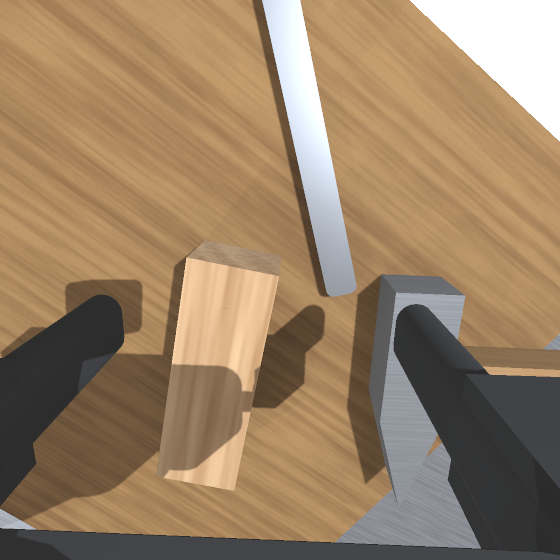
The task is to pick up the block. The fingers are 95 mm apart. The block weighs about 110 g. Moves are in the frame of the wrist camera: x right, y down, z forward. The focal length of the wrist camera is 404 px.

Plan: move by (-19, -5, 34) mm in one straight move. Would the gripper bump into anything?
No.

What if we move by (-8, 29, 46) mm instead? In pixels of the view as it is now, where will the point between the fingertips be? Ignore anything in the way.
(246, 377)

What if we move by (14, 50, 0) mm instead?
(297, 467)

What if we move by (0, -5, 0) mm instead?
(258, 312)
